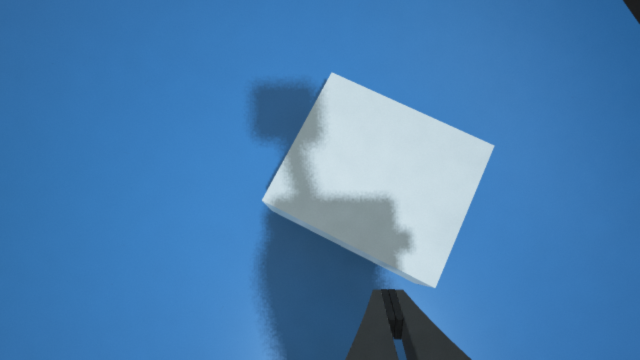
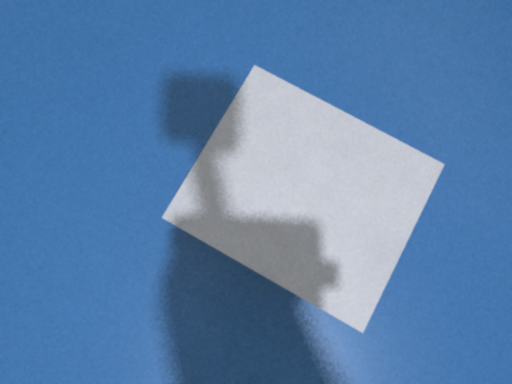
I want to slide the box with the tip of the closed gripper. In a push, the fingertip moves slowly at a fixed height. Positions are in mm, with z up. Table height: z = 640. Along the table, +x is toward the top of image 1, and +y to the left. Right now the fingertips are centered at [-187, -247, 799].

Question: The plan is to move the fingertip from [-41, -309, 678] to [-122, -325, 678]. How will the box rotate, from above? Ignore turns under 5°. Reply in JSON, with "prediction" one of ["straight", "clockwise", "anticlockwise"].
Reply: {"prediction": "clockwise"}
